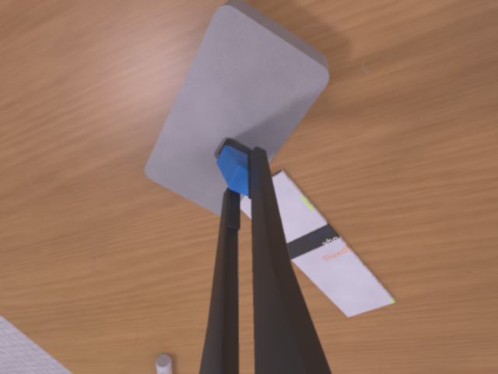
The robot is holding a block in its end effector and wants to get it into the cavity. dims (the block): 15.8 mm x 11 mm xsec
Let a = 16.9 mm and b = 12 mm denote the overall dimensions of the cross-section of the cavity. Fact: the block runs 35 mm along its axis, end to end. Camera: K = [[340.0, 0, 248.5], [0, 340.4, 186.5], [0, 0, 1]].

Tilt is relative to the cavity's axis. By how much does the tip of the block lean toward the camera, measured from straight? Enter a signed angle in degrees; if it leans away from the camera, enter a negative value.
-22°
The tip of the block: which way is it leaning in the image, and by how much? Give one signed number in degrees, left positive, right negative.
15°
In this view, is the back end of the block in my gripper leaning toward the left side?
No
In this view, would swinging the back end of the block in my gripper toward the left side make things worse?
No
